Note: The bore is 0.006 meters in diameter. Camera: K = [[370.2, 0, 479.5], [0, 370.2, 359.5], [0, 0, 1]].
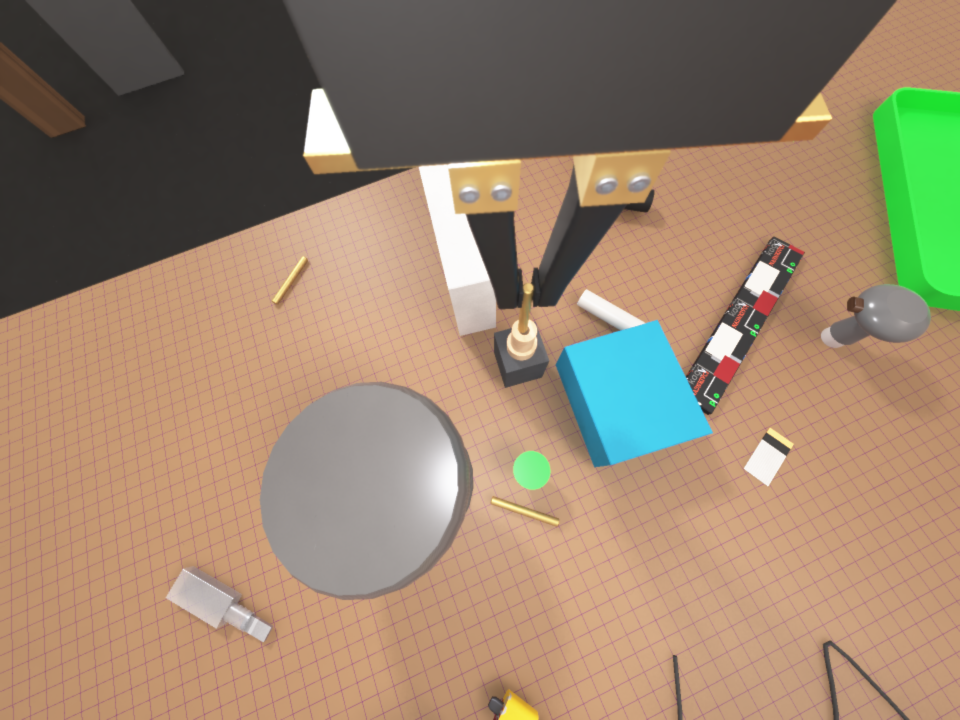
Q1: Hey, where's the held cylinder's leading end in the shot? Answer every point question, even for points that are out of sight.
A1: (522, 328)
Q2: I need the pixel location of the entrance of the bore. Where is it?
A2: (524, 330)
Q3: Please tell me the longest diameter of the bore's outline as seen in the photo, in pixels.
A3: 11 px
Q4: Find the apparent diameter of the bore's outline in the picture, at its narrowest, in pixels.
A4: 10 px
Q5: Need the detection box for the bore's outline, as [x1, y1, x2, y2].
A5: [518, 325, 529, 335]
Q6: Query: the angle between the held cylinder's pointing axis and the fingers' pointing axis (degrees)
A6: 1°
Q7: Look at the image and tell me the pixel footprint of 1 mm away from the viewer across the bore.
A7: 1.7
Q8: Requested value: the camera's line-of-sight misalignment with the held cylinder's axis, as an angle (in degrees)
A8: 24°
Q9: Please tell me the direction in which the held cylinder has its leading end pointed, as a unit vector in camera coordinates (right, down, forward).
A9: [0.05, 0.32, 0.94]
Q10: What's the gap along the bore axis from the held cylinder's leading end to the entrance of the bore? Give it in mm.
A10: 3.5 mm
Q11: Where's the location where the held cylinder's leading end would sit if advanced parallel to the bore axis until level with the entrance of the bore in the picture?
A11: (522, 331)
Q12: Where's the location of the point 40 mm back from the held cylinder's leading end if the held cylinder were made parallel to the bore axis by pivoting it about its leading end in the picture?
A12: (528, 293)
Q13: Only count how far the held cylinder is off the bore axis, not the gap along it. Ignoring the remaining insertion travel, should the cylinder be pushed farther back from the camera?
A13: Yes.
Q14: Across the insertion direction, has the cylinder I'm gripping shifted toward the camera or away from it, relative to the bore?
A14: It has shifted toward the camera.
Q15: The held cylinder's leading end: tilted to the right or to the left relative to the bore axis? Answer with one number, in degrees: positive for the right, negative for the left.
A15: 1
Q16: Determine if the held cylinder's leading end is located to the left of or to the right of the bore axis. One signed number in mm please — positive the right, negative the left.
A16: -1.2
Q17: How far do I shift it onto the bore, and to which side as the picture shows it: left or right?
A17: 1.2 mm to the right
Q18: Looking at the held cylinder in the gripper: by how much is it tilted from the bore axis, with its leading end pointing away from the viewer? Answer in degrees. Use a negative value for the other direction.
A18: -1
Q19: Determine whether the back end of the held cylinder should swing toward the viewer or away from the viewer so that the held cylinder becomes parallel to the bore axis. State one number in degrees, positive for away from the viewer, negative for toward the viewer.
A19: -1
